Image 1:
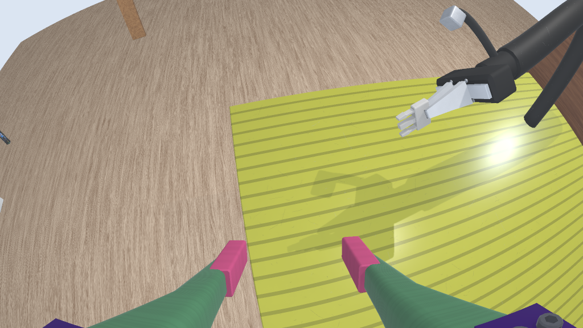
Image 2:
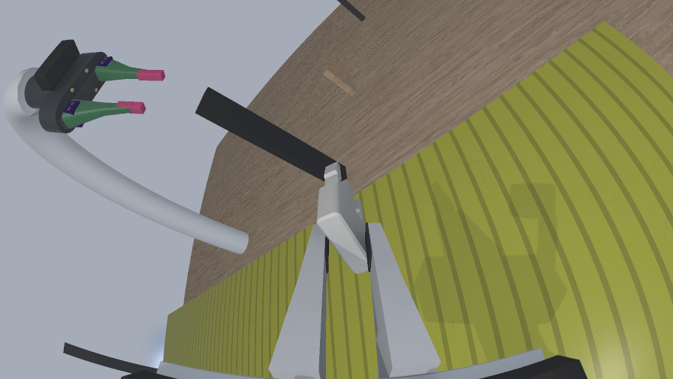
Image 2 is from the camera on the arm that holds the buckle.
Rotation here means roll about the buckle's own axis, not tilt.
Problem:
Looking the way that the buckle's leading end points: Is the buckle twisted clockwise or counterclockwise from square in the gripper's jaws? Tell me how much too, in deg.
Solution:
25.9° counterclockwise
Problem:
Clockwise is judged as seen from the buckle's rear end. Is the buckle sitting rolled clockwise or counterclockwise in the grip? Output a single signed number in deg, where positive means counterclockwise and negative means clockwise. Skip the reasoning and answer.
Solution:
25.9
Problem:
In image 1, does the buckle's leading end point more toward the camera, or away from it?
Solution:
toward
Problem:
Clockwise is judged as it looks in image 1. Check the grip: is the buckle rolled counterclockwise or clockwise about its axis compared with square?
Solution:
clockwise
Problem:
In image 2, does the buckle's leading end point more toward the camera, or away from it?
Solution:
away
